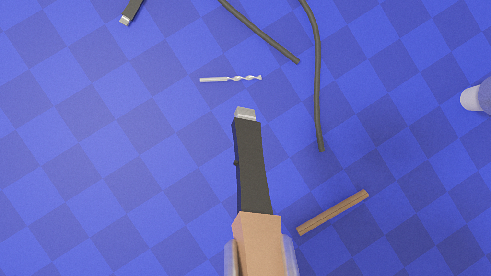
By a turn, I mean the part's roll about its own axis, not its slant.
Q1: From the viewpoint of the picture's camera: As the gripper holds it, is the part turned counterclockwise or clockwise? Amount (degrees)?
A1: 23 deg clockwise
